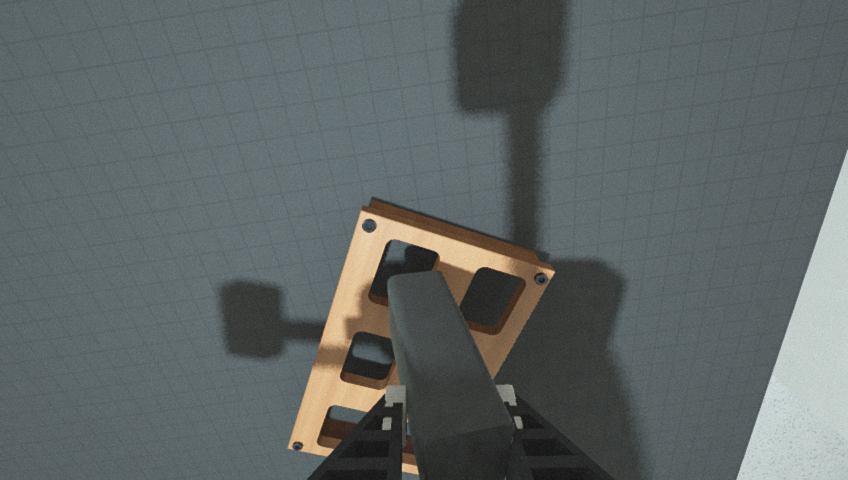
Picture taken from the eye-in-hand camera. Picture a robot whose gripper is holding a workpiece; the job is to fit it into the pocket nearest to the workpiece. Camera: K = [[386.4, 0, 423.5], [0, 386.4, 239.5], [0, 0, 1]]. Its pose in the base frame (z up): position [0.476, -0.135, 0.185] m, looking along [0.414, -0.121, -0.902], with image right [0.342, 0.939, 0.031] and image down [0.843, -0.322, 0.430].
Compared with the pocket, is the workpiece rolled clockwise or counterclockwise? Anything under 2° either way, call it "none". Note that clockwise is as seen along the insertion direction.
Counterclockwise

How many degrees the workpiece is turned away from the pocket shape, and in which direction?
19.9° counterclockwise

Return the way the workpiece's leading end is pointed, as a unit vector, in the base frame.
[-0.11, -0.15, -0.98]

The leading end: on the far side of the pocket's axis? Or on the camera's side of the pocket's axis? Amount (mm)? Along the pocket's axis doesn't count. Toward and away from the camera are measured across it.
Far side, 7.6 mm

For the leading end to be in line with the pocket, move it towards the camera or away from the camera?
Towards

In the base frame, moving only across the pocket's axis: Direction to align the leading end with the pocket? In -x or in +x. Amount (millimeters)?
-x, 9.2 mm

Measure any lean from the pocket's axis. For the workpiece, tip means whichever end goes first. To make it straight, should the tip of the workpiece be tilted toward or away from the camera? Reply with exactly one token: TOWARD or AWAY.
AWAY

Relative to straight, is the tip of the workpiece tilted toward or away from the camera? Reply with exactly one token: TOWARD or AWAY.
TOWARD

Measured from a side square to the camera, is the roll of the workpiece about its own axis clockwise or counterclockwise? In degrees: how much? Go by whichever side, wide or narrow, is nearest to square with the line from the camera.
Clockwise, 13.7°

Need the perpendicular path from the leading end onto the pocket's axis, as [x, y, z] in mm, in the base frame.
[-9.2, -2.8, 0.0]
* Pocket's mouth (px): [403, 277]
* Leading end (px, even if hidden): [415, 304]
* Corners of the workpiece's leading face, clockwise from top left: [388, 276], [442, 269], [440, 329], [391, 336]
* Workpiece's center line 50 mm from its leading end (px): [442, 389]
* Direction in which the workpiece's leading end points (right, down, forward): [-0.21, -0.47, 0.86]
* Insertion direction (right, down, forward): [-0.03, -0.43, 0.90]
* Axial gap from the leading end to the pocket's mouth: 11.2 mm
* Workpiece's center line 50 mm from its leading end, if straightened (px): [417, 386]
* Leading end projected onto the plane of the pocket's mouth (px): [415, 291]
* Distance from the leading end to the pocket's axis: 9.7 mm
